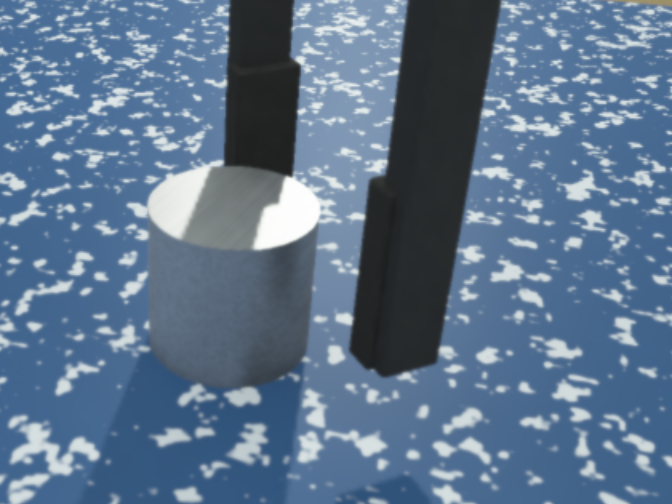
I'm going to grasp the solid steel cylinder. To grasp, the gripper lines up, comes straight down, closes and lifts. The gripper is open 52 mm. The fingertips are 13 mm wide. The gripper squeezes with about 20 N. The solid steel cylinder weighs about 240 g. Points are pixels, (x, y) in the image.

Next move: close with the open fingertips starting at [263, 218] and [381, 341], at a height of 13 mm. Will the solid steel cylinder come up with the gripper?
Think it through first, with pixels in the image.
Way in: clear.
The fingers overlap it by 20 mm from their tips.
They only catch its edge, so the first finger pushes it aside.
Answer: No
